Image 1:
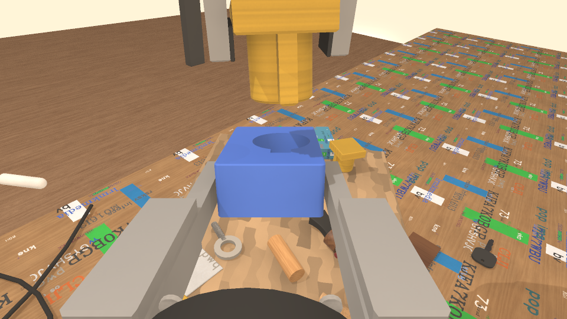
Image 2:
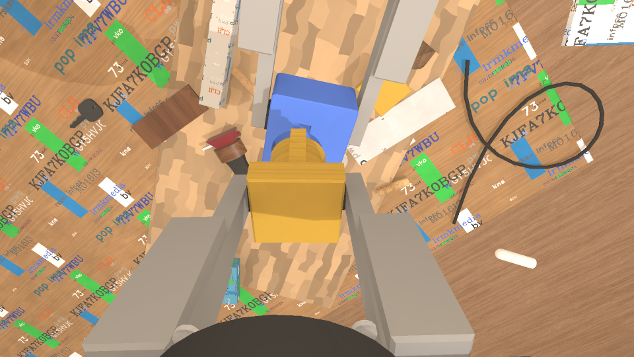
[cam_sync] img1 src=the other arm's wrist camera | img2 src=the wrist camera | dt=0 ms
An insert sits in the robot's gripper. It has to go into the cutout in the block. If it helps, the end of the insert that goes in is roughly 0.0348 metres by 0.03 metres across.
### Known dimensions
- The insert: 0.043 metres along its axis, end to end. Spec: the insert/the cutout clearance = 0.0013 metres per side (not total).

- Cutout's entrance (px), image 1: [281, 140]
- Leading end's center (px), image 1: [281, 98]
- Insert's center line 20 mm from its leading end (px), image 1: [280, 55]
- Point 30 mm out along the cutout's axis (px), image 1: [280, 86]
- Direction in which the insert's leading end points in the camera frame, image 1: [0.03, 0.93, 0.36]
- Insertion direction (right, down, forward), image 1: [0.00, 0.94, 0.33]
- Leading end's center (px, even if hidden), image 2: [298, 157]
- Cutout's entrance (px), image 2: [296, 151]
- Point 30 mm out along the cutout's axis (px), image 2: [293, 183]
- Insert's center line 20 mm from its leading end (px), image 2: [297, 181]
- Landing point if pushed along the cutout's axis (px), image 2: [300, 129]
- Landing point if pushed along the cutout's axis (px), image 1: [281, 150]

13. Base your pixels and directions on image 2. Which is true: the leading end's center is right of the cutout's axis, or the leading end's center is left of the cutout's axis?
Right

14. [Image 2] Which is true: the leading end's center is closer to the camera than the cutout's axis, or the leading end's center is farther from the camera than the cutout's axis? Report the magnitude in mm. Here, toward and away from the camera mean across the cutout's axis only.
17 mm closer

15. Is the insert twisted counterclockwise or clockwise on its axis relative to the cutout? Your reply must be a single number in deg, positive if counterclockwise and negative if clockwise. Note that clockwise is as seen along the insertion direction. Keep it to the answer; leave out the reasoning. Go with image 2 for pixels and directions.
10.4

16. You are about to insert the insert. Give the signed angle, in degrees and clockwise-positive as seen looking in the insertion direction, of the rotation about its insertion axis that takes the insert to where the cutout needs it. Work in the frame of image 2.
+10.4°

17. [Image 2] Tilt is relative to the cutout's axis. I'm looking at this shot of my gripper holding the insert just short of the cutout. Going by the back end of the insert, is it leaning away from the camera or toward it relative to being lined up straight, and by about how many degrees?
Toward the camera, 1.6°

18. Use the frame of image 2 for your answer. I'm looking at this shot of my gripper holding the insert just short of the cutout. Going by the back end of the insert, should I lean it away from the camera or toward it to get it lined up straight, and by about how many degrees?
Away from the camera, 1.6°

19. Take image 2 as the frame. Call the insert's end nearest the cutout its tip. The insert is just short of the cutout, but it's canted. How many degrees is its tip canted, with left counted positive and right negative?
+1.9°
